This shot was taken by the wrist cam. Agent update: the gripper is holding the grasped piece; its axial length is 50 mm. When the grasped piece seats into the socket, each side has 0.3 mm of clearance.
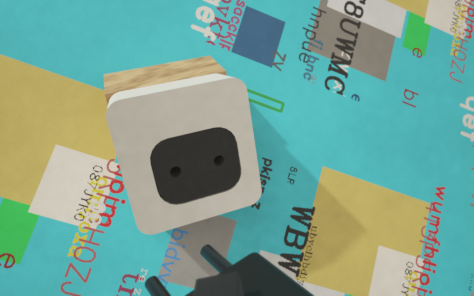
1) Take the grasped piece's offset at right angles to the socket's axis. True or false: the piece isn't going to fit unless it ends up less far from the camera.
True
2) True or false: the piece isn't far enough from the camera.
False
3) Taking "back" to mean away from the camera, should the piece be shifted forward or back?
forward
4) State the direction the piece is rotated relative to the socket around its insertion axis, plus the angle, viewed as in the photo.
counterclockwise, 2°
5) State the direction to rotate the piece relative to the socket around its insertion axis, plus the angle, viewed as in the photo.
clockwise, 2°
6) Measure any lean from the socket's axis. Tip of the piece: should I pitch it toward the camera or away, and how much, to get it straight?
Away, 7°
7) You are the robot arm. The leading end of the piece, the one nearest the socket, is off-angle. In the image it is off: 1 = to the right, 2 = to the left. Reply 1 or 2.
2
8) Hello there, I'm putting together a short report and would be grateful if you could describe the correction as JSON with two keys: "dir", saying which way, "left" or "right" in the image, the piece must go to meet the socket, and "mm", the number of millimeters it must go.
{"dir": "right", "mm": 19.8}
